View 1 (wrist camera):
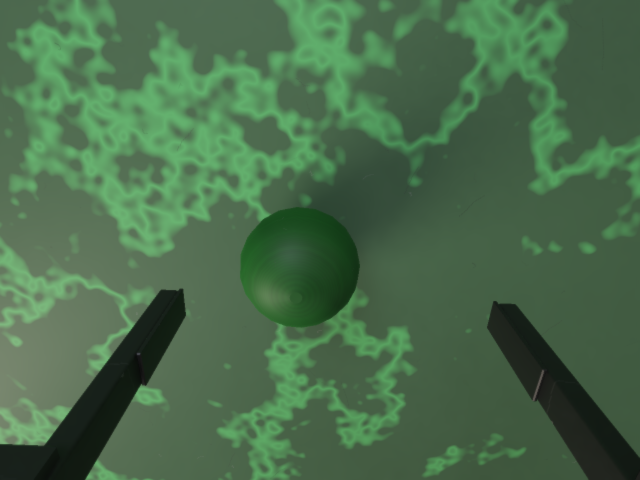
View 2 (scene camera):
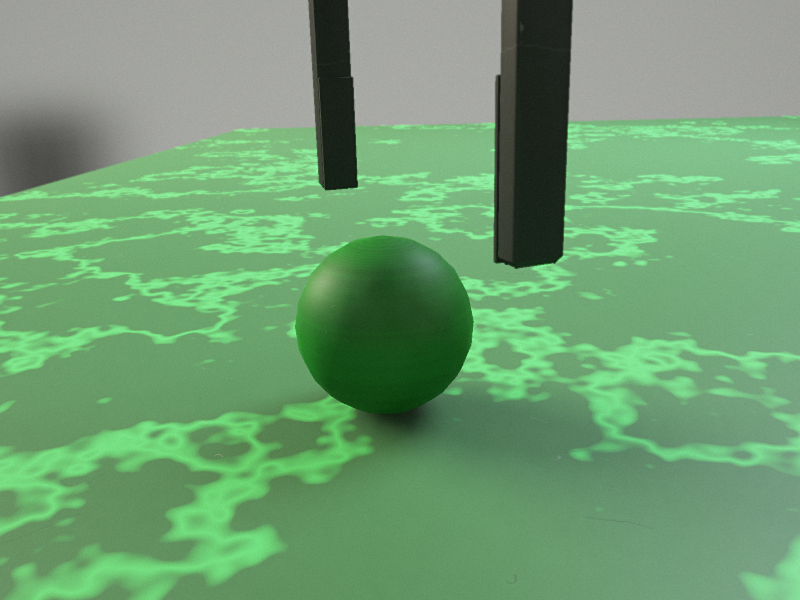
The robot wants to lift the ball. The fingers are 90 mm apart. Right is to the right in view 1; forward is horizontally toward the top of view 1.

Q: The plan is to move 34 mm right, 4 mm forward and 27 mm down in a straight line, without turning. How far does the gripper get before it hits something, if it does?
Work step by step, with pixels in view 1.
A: Path of the gripper's tip: (337, 308) to (433, 258)
Height above the table: 50 mm to 23 mm
After 23 mm, a finger hits the ball at (252, 285).
Answer: About 23 mm
